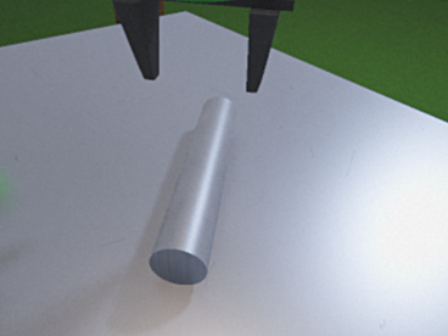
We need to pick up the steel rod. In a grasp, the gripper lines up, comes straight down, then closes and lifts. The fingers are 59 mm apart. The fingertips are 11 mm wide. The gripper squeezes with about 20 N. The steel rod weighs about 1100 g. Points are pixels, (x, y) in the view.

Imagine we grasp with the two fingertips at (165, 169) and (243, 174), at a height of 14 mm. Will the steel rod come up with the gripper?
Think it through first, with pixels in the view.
Way in: clear.
The fingers overlap it by 19 mm from their tips.
Width at the pads: 33 mm
Once gripped, the pads press on it head-on.
Weight: about 1100 g
Center of mass: (204, 169), 0 mm horizontally from the middle of where it's gripped
The pads can hold that.
Answer: Yes
